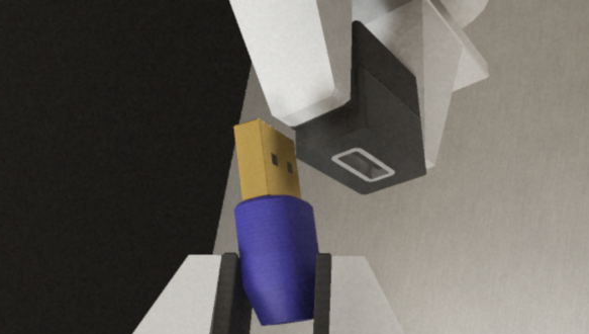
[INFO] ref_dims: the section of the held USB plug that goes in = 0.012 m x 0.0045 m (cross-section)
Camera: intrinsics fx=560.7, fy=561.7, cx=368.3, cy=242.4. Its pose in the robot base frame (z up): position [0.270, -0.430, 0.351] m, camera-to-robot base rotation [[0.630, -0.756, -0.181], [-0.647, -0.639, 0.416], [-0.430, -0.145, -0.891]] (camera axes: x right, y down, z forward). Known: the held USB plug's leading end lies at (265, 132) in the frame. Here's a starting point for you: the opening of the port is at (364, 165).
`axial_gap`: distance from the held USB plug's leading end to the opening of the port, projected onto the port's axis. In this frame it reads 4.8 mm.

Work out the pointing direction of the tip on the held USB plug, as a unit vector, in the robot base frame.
[0.62, 0.79, 0.06]
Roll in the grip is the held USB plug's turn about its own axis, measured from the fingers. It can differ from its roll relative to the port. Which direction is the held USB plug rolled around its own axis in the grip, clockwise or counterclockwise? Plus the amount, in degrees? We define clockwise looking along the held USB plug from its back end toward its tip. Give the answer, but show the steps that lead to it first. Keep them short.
Across its tip, its midline runs from (252, 136) to (277, 129)
Square in the fingers, that would run from (251, 134) to (279, 131)
So it's rolled about 19° counterclockwise
=> counterclockwise, 19°
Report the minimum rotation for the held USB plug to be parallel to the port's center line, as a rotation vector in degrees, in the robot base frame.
[-9, 7, 0]
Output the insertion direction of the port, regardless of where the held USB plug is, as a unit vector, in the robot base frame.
[0.61, 0.78, -0.13]
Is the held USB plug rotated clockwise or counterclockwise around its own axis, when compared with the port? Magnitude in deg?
clockwise, 14°
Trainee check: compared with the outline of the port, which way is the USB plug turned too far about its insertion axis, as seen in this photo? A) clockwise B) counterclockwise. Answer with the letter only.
A
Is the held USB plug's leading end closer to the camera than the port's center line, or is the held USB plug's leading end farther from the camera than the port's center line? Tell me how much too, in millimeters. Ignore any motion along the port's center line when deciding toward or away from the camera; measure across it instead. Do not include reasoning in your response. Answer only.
closer, 21.6 mm
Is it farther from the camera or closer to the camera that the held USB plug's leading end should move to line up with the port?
farther
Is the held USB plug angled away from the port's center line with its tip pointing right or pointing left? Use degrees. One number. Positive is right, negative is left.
-5
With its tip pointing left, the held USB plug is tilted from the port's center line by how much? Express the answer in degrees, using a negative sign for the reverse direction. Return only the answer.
5
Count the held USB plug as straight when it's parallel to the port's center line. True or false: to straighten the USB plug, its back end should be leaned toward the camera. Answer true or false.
true
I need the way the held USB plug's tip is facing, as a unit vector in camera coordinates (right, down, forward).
[-0.15, -0.98, 0.16]
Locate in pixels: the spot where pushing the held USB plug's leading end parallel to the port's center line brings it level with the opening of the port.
(265, 106)
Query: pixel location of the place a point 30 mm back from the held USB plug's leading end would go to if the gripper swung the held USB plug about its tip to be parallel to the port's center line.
(265, 318)
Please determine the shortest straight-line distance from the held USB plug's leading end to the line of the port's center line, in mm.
27.7 mm
